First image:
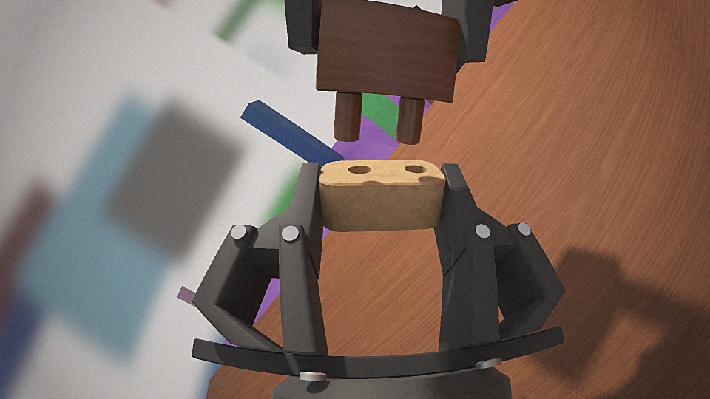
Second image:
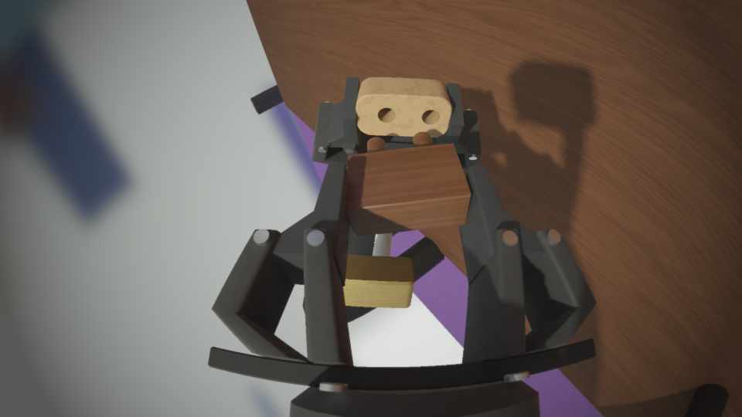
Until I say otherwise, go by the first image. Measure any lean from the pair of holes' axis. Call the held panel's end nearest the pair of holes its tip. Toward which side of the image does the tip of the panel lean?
Left

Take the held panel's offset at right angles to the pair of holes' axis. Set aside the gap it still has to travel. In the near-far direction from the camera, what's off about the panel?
It's too near the camera.

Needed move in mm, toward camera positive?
-5.7 mm

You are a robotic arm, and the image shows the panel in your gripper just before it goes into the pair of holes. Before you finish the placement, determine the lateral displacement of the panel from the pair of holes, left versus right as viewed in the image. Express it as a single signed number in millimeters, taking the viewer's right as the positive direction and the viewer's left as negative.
-3.6 mm

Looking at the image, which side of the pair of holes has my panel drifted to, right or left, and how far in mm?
Left, 3.6 mm

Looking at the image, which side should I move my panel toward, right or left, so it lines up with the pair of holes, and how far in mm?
Right, 3.6 mm

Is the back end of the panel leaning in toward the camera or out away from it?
away

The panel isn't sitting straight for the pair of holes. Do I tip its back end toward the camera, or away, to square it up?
Toward
